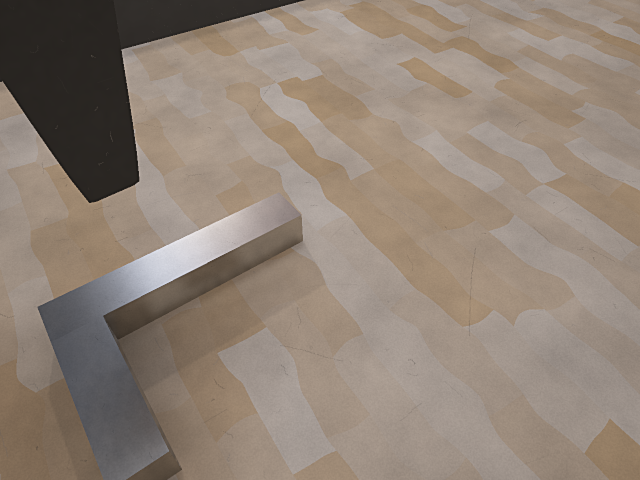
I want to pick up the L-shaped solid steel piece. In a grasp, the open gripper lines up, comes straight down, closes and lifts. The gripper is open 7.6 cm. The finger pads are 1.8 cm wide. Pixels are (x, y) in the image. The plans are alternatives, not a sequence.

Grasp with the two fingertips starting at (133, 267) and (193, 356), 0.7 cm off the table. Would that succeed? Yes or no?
Yes

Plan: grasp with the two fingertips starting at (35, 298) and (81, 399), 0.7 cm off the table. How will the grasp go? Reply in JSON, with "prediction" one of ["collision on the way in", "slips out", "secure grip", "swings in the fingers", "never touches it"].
{"prediction": "collision on the way in"}

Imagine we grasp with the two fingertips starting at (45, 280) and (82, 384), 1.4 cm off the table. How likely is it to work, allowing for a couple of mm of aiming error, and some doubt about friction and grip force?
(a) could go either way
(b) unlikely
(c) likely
b

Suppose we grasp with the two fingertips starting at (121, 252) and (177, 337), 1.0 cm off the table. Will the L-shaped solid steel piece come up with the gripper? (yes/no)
yes
